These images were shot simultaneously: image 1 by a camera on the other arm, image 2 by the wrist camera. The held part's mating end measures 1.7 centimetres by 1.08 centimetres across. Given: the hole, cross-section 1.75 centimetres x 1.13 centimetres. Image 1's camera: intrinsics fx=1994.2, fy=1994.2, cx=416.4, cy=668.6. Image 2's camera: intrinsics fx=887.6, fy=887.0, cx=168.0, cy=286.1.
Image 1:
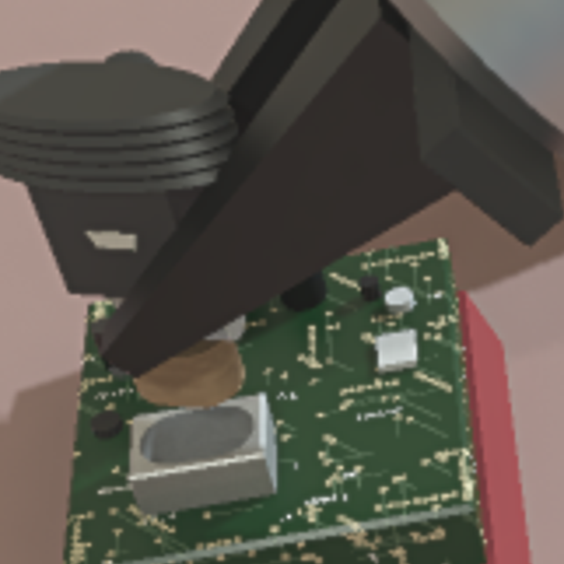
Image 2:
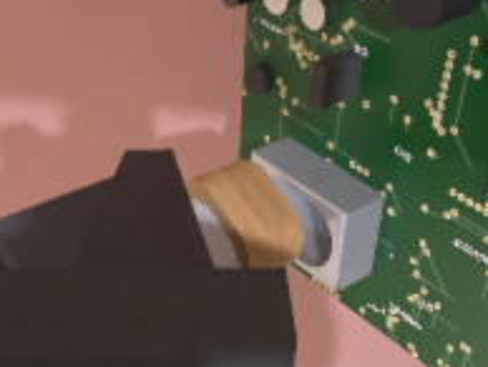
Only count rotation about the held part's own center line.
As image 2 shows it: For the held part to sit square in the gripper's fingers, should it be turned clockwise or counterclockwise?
Counterclockwise
